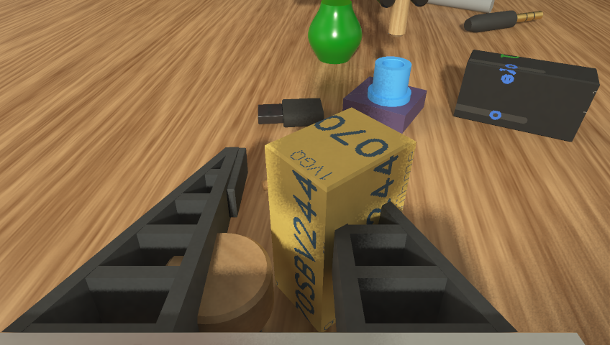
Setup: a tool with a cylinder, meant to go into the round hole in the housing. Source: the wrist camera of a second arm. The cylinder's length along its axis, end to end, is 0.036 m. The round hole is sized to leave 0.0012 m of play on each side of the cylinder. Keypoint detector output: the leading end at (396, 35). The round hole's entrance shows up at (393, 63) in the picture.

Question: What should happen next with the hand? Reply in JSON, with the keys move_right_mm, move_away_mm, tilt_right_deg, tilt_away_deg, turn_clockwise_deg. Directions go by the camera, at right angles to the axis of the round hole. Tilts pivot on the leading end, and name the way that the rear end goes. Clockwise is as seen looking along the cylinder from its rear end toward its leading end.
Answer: {"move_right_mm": 0.4, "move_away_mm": -0.9, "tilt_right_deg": 0, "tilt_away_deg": 0, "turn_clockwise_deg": 0}
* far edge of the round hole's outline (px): (393, 59)
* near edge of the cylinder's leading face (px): (396, 36)
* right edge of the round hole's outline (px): (404, 64)
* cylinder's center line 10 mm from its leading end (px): (399, 12)
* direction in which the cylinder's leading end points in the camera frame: [0.00, 0.80, 0.60]
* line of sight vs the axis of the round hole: 68.0 degrees
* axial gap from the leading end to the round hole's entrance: 12.9 mm
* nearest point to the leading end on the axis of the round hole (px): (397, 35)
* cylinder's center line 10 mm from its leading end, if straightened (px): (399, 12)
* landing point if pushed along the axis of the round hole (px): (392, 62)
